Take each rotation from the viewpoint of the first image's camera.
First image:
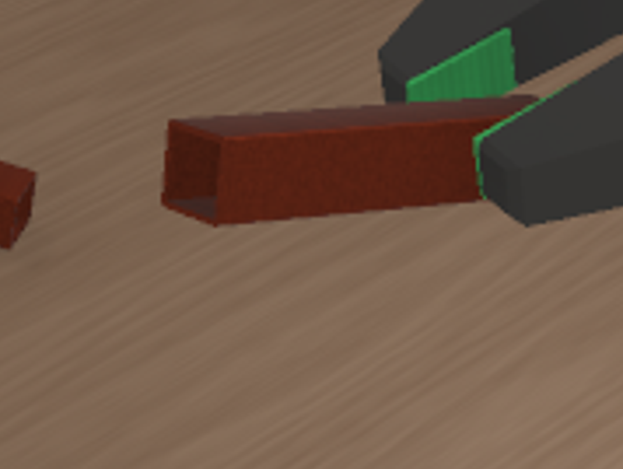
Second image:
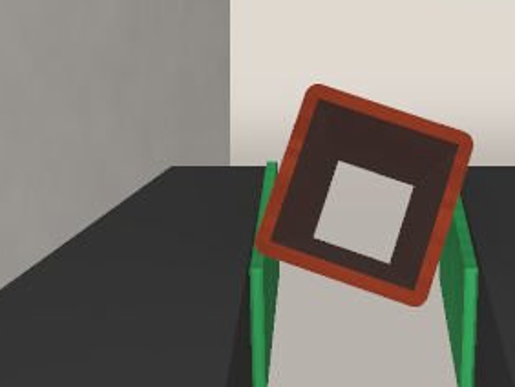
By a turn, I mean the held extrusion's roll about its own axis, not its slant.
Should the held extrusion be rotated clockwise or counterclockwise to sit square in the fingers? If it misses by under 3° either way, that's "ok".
clockwise

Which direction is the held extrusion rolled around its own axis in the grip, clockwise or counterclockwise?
counterclockwise
